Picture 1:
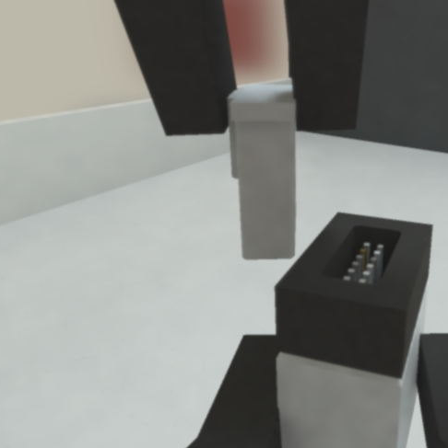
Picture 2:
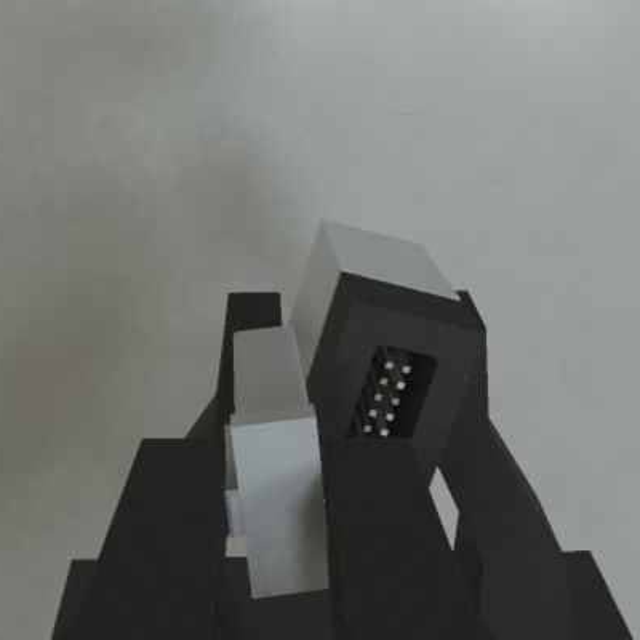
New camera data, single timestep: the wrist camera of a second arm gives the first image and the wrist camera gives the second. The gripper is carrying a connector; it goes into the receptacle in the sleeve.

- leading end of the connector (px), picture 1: [272, 234]
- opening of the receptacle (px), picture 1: [365, 250]
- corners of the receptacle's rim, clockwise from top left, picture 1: [354, 224], [402, 231], [378, 285], [319, 275]
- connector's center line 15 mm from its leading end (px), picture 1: [269, 128]
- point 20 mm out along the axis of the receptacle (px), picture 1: [370, 99]
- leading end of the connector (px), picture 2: [270, 391]
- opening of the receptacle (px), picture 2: [386, 414]
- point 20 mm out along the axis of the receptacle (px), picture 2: [432, 539]
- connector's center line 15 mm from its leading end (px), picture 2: [279, 476]
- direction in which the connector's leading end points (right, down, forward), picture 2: [-0.06, -0.22, 0.97]
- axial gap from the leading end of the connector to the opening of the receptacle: 0.4 mm
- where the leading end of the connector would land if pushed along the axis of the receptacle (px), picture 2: [270, 389]
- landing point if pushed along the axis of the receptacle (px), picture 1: [272, 237]
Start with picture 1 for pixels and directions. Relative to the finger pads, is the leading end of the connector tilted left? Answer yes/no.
yes
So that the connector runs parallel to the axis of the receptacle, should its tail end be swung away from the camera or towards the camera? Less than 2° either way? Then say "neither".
neither
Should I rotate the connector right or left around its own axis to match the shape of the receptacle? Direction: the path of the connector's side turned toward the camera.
left
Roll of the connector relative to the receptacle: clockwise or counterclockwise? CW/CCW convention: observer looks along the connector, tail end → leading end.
counterclockwise
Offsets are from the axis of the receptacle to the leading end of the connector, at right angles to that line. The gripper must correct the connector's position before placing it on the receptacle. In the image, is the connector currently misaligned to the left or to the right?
To the left
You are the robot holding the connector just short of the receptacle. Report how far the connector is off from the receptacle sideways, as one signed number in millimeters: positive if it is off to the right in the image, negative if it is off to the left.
-12.6 mm
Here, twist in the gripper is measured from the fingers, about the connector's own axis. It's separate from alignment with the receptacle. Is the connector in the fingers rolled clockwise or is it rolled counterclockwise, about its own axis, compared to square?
counterclockwise
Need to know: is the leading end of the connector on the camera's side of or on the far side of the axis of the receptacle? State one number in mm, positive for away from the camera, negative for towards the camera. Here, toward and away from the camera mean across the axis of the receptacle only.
4.3
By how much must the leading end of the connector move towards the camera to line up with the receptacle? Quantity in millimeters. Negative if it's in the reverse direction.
4.3
